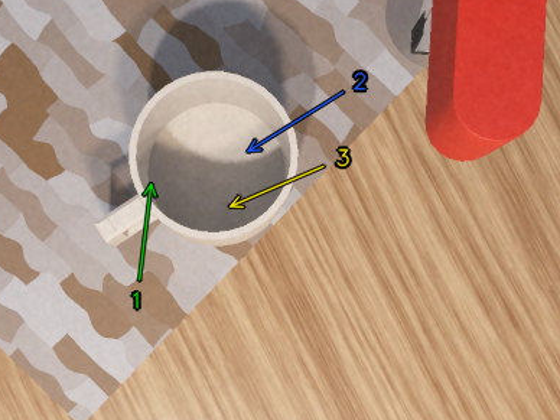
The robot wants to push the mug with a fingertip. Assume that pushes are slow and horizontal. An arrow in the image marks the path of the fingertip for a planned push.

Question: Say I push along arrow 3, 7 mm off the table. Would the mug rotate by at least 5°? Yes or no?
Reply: Yes
